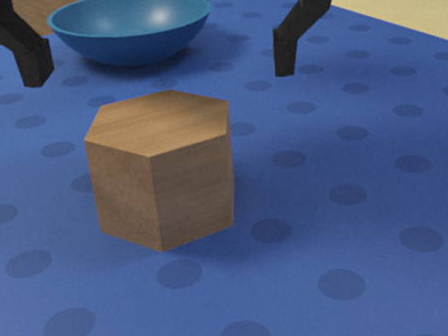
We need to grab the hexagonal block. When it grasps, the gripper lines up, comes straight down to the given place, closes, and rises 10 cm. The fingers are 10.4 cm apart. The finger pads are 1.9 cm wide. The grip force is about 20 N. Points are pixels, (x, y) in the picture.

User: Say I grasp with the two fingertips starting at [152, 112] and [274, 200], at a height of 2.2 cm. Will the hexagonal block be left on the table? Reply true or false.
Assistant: false
